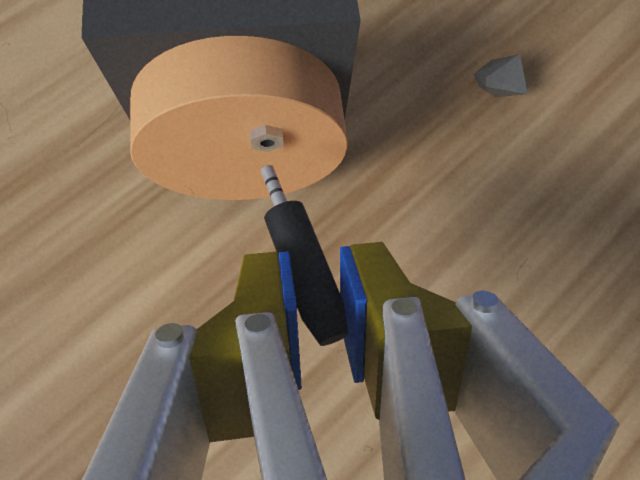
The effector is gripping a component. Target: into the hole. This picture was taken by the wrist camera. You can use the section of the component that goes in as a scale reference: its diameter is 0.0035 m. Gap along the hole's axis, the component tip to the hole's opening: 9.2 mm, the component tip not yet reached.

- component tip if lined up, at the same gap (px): [270, 173]

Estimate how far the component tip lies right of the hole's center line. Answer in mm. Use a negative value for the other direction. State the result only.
-0.8

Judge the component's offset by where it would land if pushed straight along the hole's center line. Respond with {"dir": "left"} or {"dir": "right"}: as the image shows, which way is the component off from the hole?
{"dir": "left"}

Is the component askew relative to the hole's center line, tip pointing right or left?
left

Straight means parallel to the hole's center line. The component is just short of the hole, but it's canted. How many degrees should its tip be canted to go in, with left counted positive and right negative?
-14°

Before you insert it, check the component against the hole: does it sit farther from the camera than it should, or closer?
Closer

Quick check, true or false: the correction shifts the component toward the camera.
False

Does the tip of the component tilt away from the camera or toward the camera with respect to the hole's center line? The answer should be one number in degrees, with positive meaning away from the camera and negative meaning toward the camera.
+7

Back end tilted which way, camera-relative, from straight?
Toward the camera.
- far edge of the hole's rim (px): [267, 146]
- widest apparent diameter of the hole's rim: 15 px
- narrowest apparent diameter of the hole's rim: 7 px
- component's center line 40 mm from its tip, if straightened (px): [279, 321]
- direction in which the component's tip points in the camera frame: [-0.35, -0.85, 0.39]
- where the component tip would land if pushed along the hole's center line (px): [263, 136]
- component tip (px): [266, 167]
